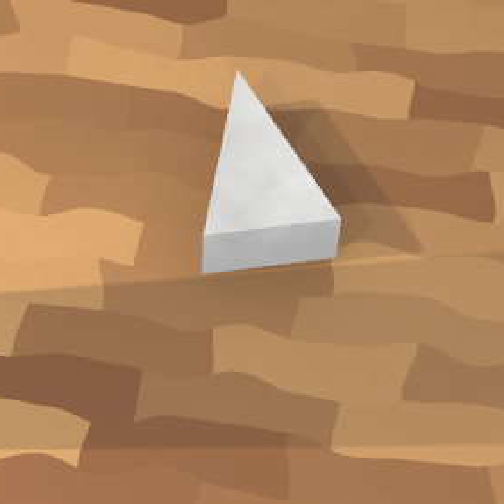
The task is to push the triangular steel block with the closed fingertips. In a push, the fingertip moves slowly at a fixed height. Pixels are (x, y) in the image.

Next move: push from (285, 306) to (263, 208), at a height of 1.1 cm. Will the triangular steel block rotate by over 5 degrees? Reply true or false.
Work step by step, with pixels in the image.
In the image, it goes mostly up.
The center of mass is at (258, 192).
The push's line passes through the center of mass.
Pushing up, through the center of mass, slides it with almost no turn.
Answer: false
